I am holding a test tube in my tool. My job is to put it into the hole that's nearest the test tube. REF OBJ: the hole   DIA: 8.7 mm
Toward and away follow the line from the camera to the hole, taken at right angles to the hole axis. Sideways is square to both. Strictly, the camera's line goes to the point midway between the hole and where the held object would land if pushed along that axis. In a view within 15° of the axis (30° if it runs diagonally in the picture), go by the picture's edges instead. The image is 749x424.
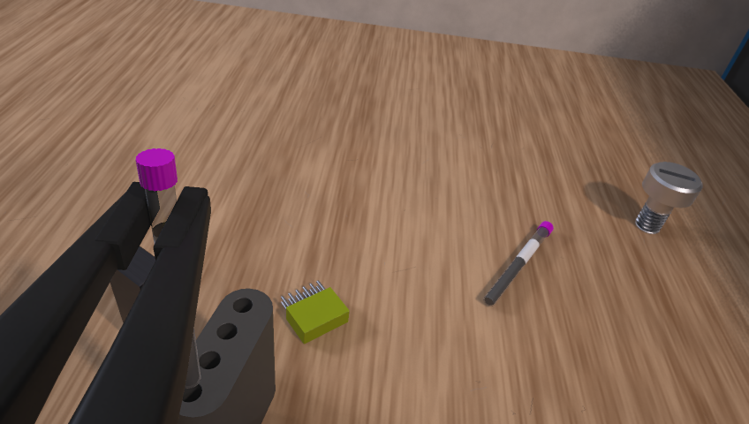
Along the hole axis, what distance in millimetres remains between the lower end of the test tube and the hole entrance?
7.7 mm
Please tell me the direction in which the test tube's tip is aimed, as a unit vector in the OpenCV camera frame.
[-0.10, 0.81, 0.58]
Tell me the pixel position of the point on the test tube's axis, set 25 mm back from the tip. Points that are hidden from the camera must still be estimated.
(183, 336)
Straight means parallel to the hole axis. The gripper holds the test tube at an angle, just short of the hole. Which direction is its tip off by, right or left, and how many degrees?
Left, 2 degrees
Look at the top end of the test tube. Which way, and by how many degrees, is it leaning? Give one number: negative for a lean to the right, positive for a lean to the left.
-2°
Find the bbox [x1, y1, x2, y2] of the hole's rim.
[179, 381, 201, 401]
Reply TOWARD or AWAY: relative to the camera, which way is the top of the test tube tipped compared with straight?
AWAY
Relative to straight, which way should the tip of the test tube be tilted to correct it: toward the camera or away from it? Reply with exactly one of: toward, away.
away
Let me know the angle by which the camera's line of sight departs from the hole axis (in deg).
32
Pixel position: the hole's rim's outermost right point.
(201, 388)
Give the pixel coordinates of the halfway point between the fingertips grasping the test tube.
(172, 197)
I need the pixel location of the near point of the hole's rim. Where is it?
(192, 401)
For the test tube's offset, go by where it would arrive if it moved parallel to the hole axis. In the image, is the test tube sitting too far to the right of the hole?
Yes
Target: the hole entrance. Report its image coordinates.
(190, 391)
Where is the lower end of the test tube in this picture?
(190, 380)
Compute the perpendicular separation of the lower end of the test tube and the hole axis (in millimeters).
0.7
